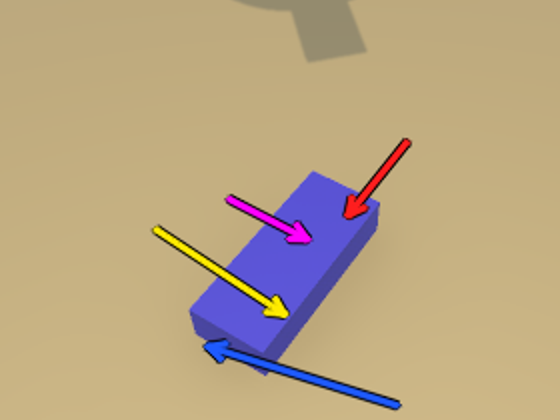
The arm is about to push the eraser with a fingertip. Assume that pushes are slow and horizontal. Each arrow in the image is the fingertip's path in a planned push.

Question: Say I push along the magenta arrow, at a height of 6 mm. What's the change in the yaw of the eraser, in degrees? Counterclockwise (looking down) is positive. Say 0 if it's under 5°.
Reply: -23
